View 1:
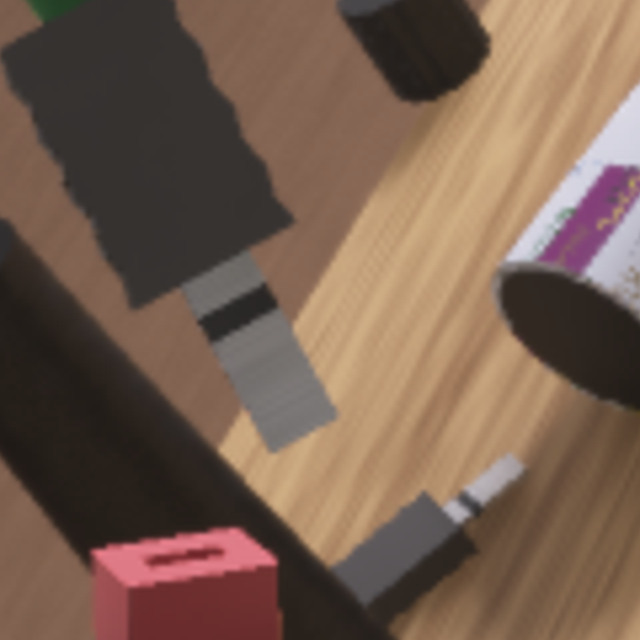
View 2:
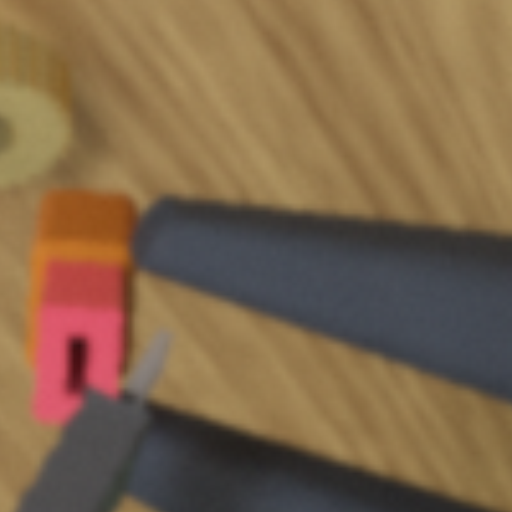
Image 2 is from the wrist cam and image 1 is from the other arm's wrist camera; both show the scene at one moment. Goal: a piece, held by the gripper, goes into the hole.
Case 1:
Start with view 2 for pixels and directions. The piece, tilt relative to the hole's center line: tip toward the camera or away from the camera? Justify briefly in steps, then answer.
Tip at (160, 350)
20 mm back along its center line: (73, 500)
If it were straight, that would be at (163, 438)
The difference has a component of 79.5 px away from the camera
At about 11.41 px/mm, that's 79.5 / 11.41 = 7.0 mm
Its back end leans asin(7.0 / 20) = 20° that way, so its tip points toward the camera
=> Toward
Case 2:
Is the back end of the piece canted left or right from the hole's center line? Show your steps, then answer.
Tip at (160, 350)
20 mm back along its center line: (73, 500)
If it were straight, that would be at (163, 438)
The difference has a component of 88.7 px left
At about 12.61 px/mm, that's 88.7 / 12.61 = 7.0 mm
Its back end leans asin(7.0 / 20) = 20° that way, so its tip points right
=> Left
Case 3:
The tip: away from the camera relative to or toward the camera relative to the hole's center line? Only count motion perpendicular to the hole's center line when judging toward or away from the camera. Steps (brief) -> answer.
View 2: tip at (160, 350), hole at (77, 366)
View 1: tip at (304, 435), hole at (184, 556)
Let g be the gap along the axis, d the offset away from view 2's camera, and s the offset to the right in view 2
s ≈ 7.5 mm
In view 2 it looks -2.1 mm out along the axis: 0.36 g + 0.93 d - 0.05 s = -2.1
In view 1 it looks 8.3 mm out along the axis: 0.93 g - 0.15 d - 0.33 s = 8.3
Solving: g = 10.6 mm, d = -6.0 mm
=> Toward
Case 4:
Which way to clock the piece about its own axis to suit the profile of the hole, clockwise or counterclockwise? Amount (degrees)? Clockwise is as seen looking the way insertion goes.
Counterclockwise, 14°
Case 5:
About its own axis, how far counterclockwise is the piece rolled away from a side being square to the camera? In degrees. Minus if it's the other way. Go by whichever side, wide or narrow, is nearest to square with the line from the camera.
8
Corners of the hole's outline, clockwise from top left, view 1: (139, 557), (217, 545), (229, 555), (150, 567)
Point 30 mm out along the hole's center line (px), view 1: (177, 152)
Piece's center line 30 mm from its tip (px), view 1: (98, 58)
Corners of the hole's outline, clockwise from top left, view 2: (67, 335), (90, 336), (86, 397), (64, 395)
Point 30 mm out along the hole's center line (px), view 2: (67, 498)
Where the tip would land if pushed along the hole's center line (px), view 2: (159, 311)
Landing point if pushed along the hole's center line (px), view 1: (305, 578)
